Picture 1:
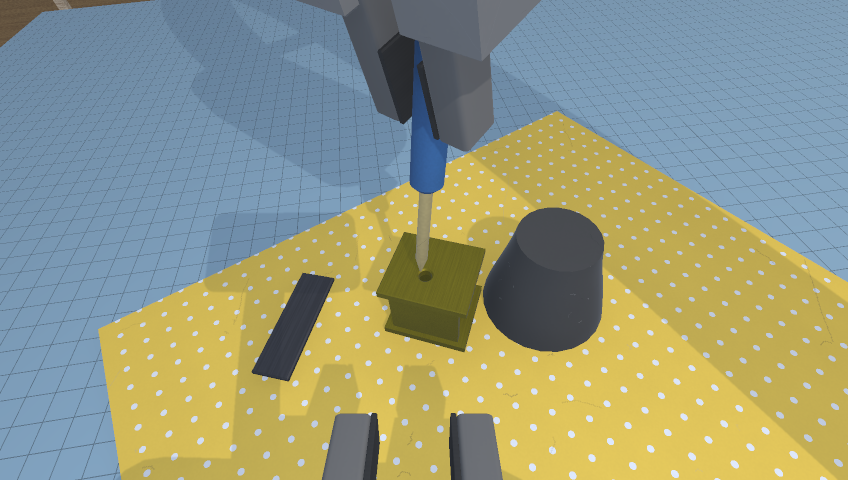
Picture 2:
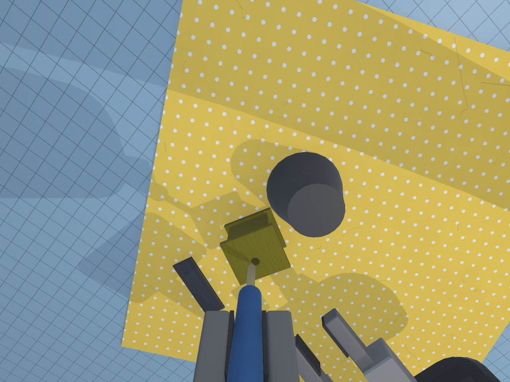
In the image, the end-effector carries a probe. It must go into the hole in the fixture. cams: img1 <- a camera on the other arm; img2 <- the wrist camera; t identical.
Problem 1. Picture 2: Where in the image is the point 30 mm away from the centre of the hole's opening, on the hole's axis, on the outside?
[255, 292]
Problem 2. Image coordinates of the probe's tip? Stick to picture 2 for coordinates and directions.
[251, 263]
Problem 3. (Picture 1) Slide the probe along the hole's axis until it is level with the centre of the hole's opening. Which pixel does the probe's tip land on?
[420, 272]
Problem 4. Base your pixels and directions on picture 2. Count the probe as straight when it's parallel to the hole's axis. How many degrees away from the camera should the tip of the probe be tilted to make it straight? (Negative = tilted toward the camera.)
-10°
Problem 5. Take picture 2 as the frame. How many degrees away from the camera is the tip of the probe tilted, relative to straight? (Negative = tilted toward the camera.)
10°
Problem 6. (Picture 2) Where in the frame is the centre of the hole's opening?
[255, 262]
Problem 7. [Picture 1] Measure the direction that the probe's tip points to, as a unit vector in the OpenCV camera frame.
[-0.05, 0.75, 0.66]
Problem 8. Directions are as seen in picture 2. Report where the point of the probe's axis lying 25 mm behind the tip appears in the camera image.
[250, 281]
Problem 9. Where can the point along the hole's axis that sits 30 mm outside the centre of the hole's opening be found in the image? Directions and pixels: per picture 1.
[421, 222]
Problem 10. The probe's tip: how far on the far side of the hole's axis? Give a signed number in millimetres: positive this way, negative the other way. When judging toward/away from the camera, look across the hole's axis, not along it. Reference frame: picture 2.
+0.3
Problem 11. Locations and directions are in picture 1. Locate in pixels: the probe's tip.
[420, 270]
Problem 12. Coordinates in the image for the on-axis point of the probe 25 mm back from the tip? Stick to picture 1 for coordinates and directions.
[424, 220]
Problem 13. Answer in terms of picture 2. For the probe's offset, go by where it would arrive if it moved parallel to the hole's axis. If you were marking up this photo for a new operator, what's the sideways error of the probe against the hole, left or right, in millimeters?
Left, 2.0 mm
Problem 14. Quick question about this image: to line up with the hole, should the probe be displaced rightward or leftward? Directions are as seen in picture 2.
It should be displaced rightward.
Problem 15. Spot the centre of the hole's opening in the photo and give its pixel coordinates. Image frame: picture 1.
[425, 275]
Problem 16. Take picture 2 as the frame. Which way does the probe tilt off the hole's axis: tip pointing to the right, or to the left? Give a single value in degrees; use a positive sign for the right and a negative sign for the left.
+1
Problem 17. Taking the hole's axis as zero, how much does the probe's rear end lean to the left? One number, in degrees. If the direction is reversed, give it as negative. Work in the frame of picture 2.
+1
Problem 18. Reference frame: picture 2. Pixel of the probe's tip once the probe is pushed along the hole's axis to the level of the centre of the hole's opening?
[251, 262]
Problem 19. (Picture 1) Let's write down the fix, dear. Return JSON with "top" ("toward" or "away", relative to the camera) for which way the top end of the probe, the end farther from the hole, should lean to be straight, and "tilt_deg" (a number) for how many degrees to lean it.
{"top": "toward", "tilt_deg": 7}
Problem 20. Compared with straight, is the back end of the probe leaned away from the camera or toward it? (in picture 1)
Away from the camera
